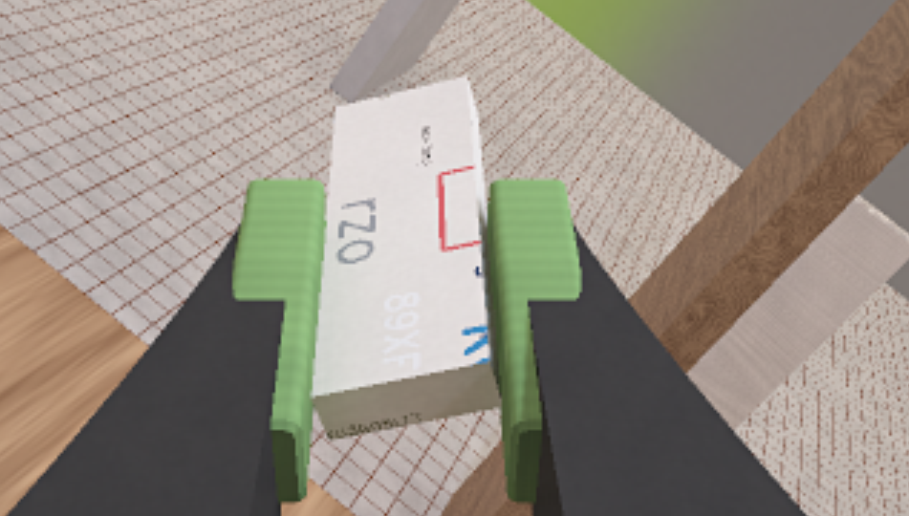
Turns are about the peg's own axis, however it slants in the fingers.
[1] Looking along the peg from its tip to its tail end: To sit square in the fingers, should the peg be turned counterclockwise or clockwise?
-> counterclockwise
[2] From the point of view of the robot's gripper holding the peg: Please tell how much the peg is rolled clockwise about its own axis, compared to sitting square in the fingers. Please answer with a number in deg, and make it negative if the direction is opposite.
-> -15
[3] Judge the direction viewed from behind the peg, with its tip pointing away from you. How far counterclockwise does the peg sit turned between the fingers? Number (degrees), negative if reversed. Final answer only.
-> 15
